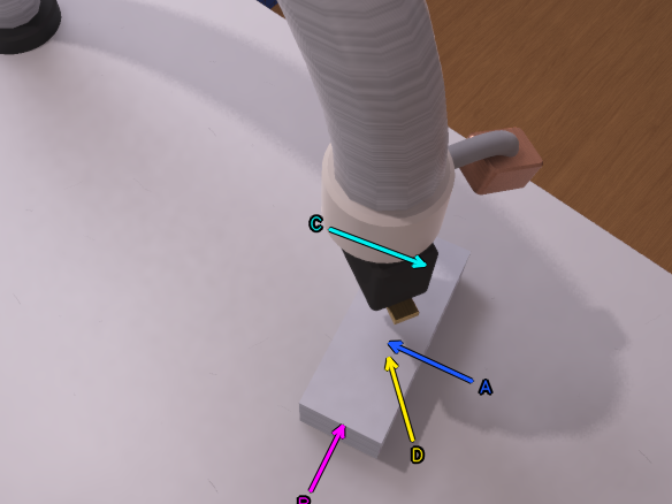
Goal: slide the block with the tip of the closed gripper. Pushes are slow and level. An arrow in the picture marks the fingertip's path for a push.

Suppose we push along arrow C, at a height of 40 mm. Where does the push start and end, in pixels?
From [330, 229] to [423, 264]

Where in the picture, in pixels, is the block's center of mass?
[386, 334]

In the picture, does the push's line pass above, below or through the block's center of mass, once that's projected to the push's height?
Above it

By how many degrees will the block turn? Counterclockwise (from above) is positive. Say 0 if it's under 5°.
-22
